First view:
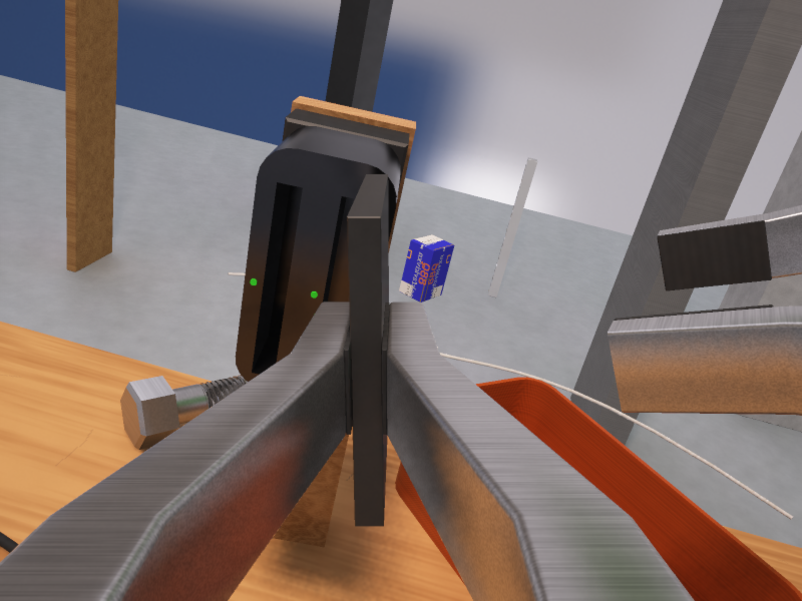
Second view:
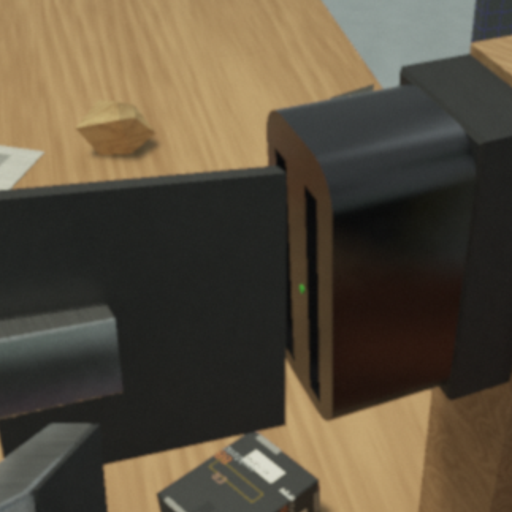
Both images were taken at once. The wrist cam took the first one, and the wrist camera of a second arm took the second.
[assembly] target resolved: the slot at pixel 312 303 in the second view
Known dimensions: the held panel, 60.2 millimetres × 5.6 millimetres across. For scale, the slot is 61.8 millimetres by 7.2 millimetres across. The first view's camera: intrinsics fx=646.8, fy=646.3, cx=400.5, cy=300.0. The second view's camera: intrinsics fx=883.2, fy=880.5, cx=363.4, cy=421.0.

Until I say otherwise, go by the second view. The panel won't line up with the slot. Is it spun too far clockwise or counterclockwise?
It's spun 12° too far counterclockwise.
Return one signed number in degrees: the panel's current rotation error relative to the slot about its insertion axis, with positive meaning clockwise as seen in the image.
-12
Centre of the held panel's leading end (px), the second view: (281, 304)
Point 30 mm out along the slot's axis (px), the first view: (321, 348)
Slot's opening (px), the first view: (335, 298)
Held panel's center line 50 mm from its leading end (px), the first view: (370, 357)
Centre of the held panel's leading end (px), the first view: (378, 286)
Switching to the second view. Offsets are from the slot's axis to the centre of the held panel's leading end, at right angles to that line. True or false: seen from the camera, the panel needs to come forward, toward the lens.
False
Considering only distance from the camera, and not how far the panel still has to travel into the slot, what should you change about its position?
Move it farther from the camera
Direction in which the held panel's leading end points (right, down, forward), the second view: [0.89, -0.20, 0.41]
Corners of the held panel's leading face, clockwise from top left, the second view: (276, 165), (287, 172), (286, 425), (277, 413)
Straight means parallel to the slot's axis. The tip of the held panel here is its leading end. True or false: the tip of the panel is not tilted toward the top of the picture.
True
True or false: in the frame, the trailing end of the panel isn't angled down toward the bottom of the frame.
True
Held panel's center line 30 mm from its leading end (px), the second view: (147, 325)
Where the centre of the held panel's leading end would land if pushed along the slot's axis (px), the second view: (331, 291)
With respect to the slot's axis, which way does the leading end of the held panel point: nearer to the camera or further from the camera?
Further
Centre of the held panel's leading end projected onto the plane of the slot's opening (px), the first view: (381, 270)
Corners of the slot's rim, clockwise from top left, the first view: (341, 196), (367, 201), (330, 388), (307, 383)
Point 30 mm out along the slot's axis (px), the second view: (194, 335)
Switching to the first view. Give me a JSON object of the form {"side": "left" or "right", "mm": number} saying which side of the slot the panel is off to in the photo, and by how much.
{"side": "right", "mm": 11.0}
